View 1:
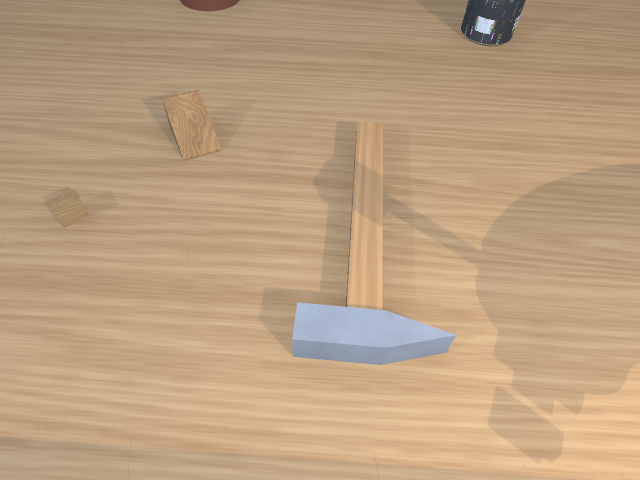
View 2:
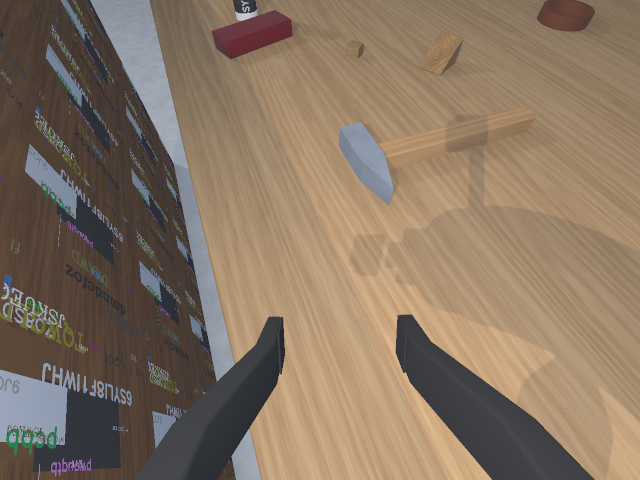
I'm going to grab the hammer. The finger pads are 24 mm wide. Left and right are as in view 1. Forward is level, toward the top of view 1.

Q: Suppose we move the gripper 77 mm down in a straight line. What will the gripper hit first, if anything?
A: Nothing
